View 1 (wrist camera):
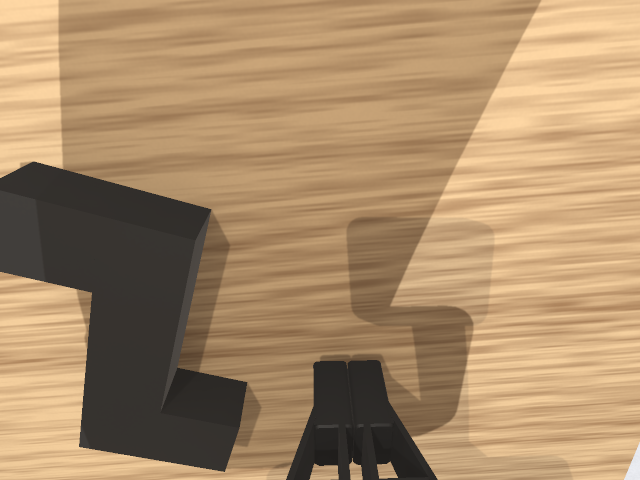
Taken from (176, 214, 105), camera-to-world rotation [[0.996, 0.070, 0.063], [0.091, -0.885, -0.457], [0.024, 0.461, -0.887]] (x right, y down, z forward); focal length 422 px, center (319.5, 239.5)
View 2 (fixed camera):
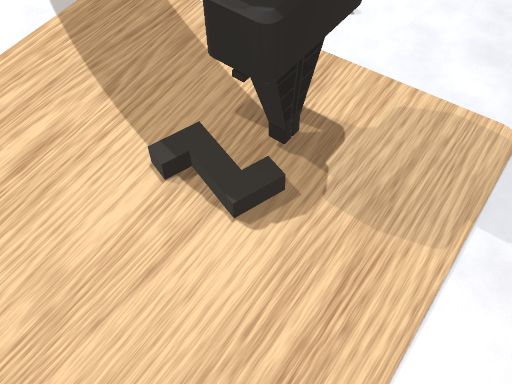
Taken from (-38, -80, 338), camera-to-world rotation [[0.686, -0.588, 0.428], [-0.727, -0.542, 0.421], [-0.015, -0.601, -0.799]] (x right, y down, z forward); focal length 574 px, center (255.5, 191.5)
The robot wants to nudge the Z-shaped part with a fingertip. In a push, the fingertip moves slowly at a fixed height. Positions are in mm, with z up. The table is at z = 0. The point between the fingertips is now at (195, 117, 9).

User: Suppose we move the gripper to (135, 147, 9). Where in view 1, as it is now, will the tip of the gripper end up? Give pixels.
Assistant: (139, 286)

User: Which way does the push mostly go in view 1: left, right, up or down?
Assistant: left

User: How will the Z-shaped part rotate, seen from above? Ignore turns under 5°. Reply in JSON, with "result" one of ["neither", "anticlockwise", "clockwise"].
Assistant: {"result": "anticlockwise"}
